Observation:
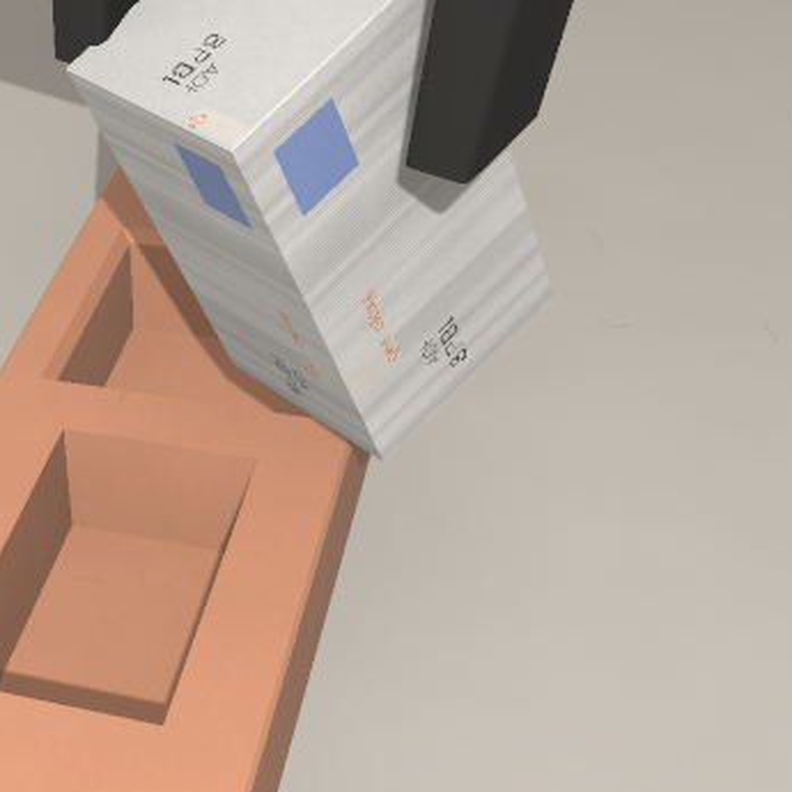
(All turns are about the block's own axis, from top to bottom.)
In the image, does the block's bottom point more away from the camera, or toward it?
Away
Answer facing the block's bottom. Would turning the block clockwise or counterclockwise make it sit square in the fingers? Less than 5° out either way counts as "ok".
Clockwise
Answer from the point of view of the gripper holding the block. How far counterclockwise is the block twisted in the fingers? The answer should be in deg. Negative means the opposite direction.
-18
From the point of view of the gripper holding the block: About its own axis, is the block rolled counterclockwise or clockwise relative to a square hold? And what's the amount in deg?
18° clockwise
